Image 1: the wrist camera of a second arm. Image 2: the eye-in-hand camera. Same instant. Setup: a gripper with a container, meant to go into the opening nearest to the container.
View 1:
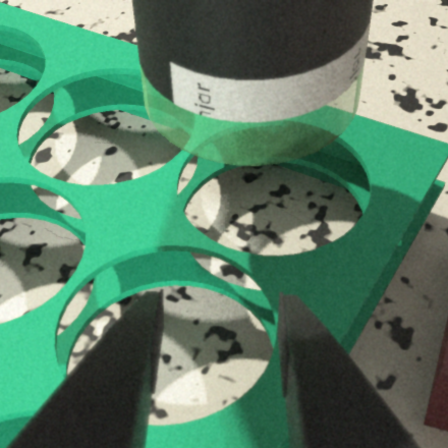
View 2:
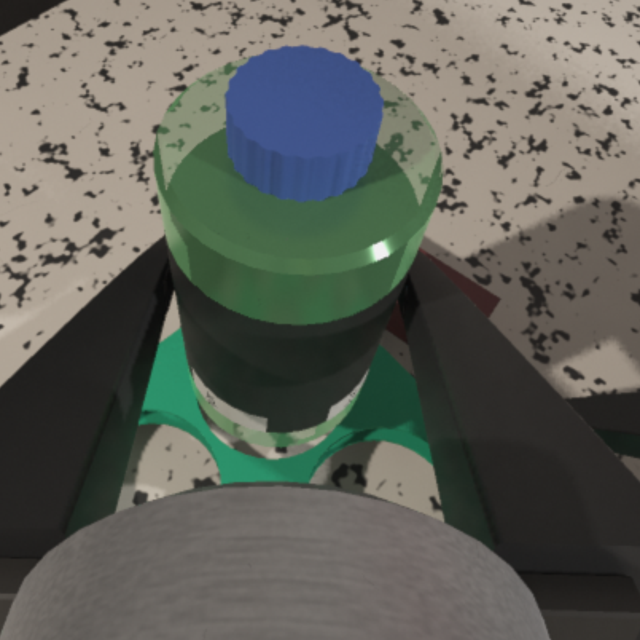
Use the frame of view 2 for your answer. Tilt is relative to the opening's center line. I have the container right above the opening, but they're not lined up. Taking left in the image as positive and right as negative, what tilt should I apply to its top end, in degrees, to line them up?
1.7°

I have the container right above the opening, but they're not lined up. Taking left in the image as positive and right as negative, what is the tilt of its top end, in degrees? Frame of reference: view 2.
-1.7°

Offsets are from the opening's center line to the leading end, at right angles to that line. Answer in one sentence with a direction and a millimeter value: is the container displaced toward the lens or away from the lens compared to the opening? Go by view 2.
It is displaced 7.1 mm toward the lens.

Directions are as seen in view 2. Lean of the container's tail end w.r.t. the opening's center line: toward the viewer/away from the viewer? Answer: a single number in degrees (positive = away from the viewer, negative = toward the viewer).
0.5

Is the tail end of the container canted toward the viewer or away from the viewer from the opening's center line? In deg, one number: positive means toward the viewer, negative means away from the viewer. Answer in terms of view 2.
-0.5

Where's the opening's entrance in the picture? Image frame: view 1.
(273, 182)

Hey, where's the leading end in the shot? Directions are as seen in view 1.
(251, 96)

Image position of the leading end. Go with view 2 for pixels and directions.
(276, 361)

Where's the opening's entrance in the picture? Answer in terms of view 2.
(272, 380)

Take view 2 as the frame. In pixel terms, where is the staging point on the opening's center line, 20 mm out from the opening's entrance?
(272, 359)

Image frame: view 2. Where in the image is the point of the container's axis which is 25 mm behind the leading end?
(280, 327)

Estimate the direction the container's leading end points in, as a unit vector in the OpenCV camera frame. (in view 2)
[-0.05, 0.56, 0.83]

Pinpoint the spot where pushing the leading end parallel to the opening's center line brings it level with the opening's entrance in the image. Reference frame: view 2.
(275, 398)

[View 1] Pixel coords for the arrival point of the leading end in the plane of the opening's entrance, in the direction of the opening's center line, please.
(252, 191)

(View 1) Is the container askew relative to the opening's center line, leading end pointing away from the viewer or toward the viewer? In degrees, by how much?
1.5° away
